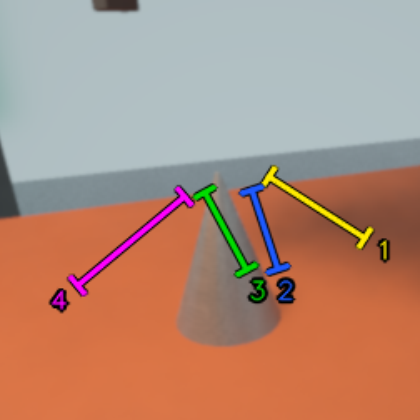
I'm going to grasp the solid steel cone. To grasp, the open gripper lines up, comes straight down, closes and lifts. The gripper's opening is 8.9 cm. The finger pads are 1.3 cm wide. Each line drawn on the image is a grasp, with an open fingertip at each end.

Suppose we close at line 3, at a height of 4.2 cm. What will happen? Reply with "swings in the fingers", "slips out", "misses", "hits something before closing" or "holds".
holds
